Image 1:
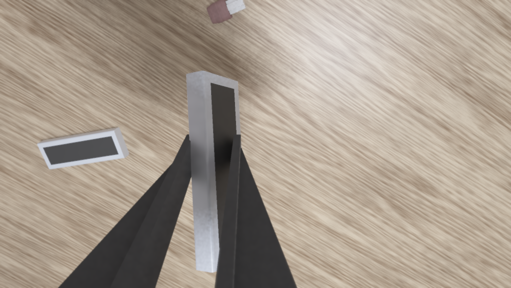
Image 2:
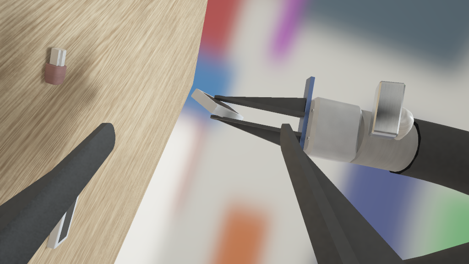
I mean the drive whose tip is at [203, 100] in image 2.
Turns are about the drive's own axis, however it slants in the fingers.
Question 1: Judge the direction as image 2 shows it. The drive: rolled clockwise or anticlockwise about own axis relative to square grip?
clockwise
